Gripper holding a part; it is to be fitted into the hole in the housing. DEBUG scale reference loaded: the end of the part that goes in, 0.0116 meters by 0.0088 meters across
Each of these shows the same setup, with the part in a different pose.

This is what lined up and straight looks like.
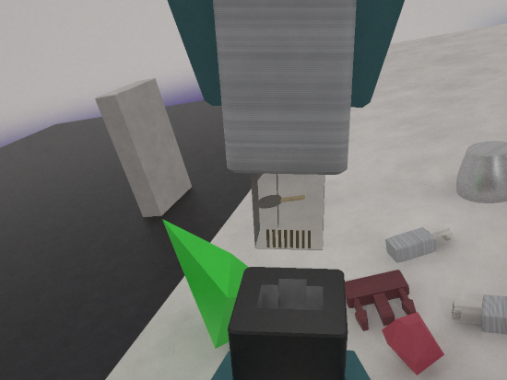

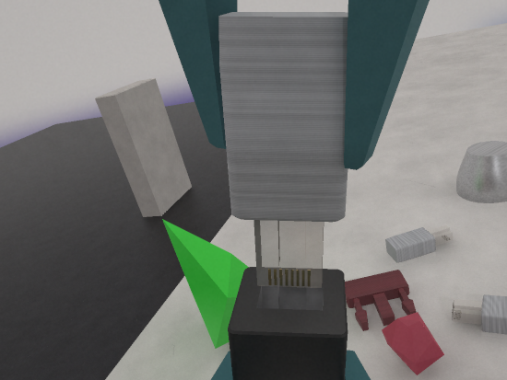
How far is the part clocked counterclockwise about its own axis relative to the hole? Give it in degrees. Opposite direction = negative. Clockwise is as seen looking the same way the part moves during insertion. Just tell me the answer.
0.0

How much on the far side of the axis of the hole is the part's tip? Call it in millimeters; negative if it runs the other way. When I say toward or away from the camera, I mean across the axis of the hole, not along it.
0.1

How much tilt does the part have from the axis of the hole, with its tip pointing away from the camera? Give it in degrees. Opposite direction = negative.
0.0

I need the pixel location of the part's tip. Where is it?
(290, 277)

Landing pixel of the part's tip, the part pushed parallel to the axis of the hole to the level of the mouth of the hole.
(291, 296)

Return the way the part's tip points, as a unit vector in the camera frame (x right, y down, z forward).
[0.00, 0.88, 0.48]

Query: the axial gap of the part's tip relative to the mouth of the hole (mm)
4.6 mm

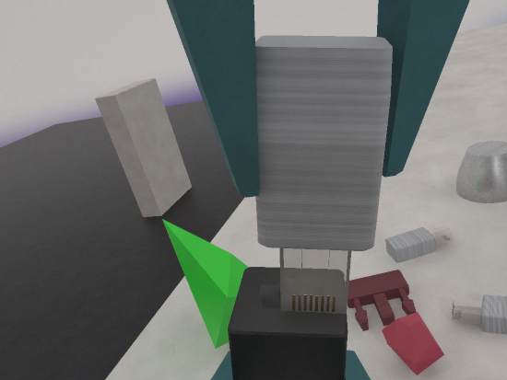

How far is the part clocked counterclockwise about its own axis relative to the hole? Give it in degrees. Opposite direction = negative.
-0.2

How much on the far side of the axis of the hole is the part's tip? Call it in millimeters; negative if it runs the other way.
-3.1

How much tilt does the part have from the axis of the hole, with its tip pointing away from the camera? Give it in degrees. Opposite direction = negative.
1.1

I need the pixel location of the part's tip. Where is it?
(313, 301)

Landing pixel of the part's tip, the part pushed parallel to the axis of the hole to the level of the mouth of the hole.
(313, 307)

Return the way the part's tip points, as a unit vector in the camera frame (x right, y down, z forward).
[-0.01, 0.87, 0.49]

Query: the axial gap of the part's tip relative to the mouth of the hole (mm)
1.5 mm

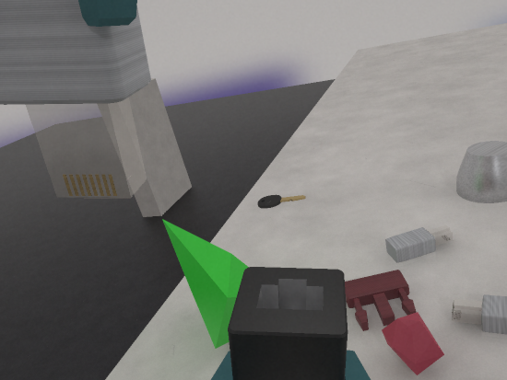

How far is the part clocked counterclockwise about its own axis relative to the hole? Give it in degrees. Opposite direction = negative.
-0.6

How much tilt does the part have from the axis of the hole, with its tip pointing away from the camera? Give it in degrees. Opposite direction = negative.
1.0

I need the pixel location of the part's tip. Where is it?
(103, 189)

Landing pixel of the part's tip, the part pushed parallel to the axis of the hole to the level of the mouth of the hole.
(132, 309)

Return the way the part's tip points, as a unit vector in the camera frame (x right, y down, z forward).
[0.03, 0.87, 0.50]

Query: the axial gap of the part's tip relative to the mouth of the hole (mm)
24.2 mm

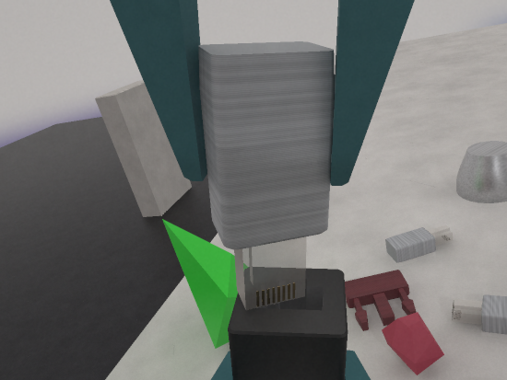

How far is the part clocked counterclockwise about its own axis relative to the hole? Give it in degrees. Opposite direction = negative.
24.6

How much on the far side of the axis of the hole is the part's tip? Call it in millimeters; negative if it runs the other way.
0.8

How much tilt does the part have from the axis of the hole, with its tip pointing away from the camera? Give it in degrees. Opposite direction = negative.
0.2

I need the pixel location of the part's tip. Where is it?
(270, 294)

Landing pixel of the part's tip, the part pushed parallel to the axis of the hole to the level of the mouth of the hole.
(270, 295)

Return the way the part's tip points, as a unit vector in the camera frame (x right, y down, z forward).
[-0.01, 0.88, 0.48]

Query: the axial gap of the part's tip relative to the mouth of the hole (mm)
0.2 mm

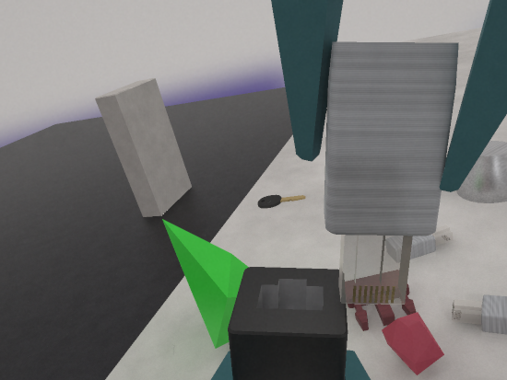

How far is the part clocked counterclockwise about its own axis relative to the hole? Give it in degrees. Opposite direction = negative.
2.0

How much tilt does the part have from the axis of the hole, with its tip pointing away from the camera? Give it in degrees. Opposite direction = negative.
-6.1

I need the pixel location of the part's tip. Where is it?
(370, 295)

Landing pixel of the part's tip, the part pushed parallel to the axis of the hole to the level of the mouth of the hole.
(370, 298)

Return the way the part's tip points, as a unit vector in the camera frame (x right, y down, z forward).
[-0.01, 0.92, 0.38]

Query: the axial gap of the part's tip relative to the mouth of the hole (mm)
0.7 mm

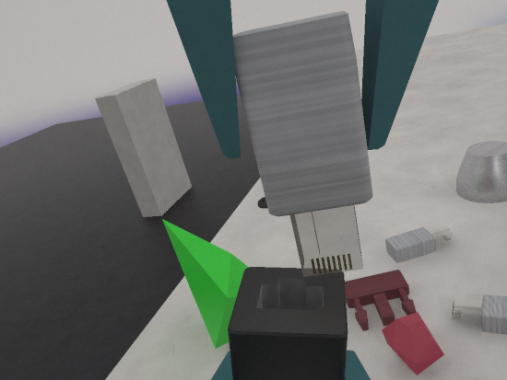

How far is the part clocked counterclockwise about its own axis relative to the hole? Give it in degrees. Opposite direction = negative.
1.5

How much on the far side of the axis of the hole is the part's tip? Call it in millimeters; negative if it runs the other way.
5.9

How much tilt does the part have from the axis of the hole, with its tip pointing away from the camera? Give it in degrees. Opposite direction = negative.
-0.7

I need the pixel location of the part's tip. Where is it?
(332, 264)

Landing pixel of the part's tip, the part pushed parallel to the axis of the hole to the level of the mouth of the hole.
(332, 279)

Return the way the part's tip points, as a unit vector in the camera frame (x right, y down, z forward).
[0.19, 0.87, 0.45]

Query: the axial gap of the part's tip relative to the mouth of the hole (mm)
3.7 mm
